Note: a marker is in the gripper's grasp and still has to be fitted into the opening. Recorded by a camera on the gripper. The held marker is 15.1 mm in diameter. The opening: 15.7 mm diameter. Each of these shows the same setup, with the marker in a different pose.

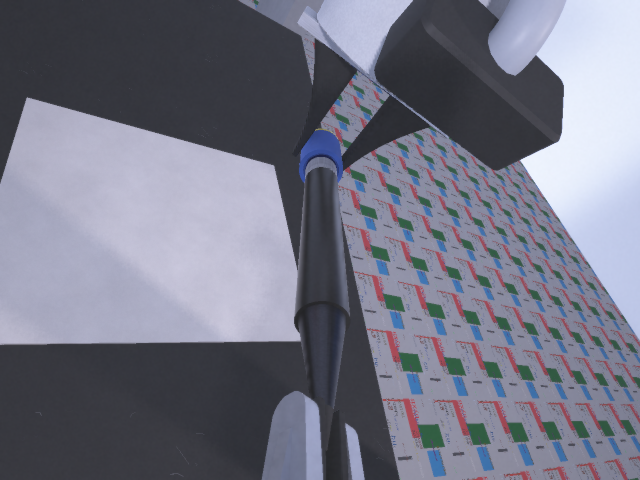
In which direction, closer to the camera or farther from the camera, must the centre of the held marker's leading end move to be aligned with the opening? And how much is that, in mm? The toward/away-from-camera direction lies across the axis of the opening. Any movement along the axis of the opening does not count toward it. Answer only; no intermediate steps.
0.0 mm

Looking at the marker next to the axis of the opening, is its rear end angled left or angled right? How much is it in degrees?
0°

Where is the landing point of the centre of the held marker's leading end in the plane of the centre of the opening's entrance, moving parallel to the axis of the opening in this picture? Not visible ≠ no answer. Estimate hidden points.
(321, 170)

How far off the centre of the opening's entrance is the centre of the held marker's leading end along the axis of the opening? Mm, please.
0.1 mm

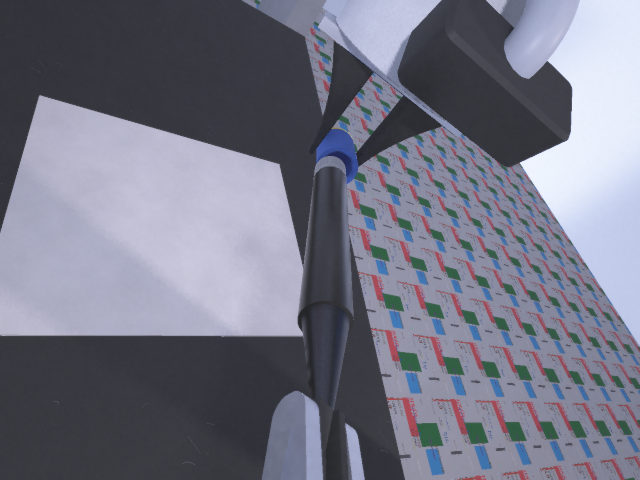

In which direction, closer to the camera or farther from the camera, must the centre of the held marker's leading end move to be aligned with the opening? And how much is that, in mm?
3.0 mm farther

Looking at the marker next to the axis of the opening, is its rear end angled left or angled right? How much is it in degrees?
2° left

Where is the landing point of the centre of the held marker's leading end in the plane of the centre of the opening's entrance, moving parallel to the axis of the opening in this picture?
(329, 162)

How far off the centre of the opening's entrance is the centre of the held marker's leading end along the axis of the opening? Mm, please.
9.3 mm

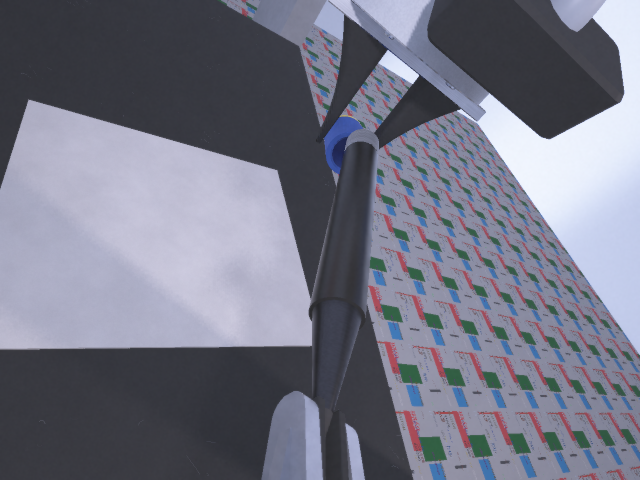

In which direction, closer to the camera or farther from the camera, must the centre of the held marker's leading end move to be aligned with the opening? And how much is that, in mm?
3.5 mm farther

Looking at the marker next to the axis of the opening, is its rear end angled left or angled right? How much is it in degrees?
12° left

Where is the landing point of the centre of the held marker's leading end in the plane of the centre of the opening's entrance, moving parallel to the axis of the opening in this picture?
(362, 142)

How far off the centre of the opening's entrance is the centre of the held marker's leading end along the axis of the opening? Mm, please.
1.6 mm

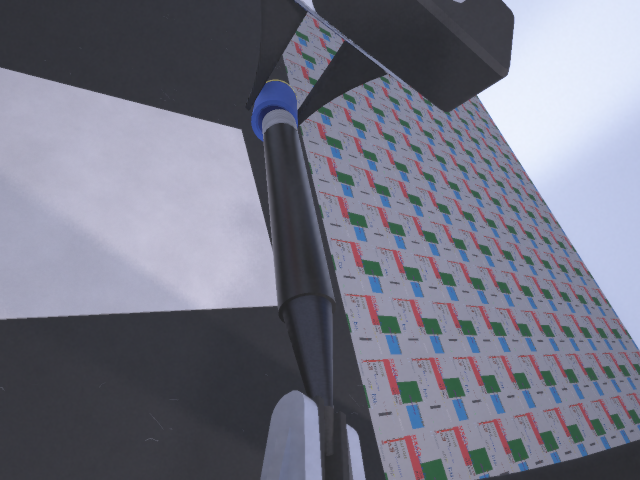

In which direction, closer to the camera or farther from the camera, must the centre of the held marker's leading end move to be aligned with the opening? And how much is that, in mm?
2.6 mm farther

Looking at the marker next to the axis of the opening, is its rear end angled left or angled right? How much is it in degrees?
6° right

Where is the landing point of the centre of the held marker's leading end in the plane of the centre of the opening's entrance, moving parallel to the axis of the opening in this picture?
(279, 118)

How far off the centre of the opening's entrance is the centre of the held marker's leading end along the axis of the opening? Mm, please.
7.4 mm

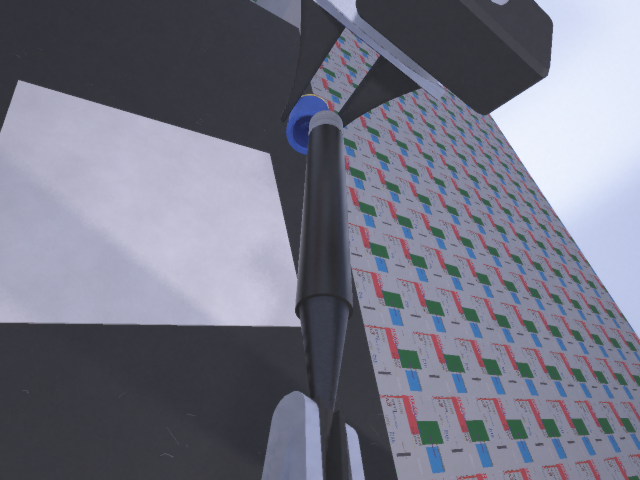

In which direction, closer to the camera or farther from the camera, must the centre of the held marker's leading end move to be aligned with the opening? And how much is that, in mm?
6.6 mm farther

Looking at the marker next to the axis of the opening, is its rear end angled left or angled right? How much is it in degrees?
1° left

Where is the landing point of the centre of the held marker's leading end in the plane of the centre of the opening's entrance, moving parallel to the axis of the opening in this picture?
(325, 119)

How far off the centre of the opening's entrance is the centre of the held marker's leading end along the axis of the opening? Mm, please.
8.5 mm

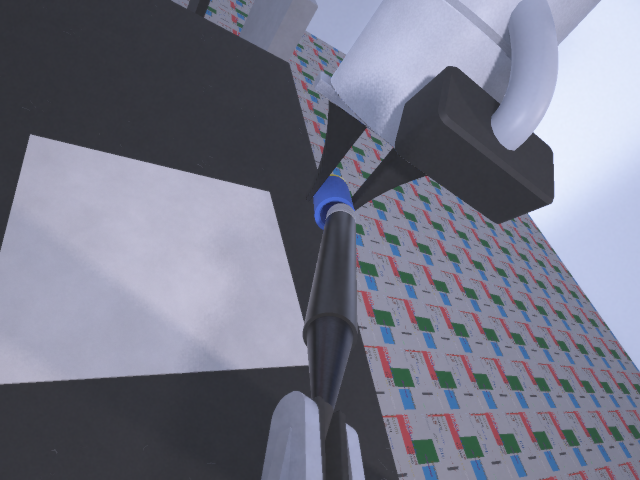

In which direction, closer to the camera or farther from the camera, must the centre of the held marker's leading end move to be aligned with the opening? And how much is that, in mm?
1.8 mm farther

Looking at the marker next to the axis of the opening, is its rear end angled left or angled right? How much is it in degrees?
5° left

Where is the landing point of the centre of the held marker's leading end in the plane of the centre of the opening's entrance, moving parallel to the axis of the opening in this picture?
(340, 211)

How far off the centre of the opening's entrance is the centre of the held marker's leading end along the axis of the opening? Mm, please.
6.2 mm

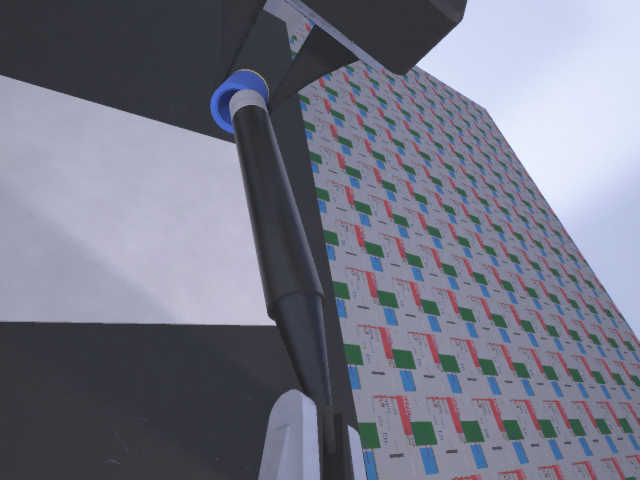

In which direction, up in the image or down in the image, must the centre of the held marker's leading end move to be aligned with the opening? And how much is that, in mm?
2.4 mm down

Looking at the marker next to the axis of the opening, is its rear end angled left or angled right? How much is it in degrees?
14° right

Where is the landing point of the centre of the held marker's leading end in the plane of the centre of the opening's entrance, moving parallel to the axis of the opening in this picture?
(248, 103)

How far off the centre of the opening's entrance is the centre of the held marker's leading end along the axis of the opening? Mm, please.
2.5 mm

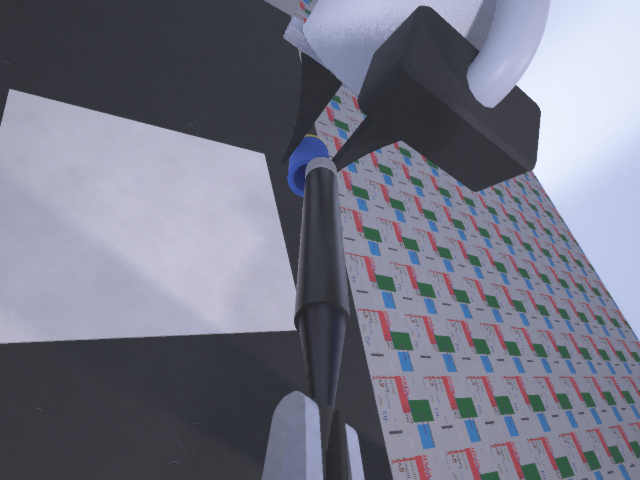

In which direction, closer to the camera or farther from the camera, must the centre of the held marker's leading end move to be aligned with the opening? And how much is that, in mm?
5.2 mm farther

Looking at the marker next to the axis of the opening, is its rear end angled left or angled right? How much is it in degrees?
1° left

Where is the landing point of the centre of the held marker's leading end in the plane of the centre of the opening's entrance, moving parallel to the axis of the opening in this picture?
(321, 169)

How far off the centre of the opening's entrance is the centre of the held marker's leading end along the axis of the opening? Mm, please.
0.9 mm
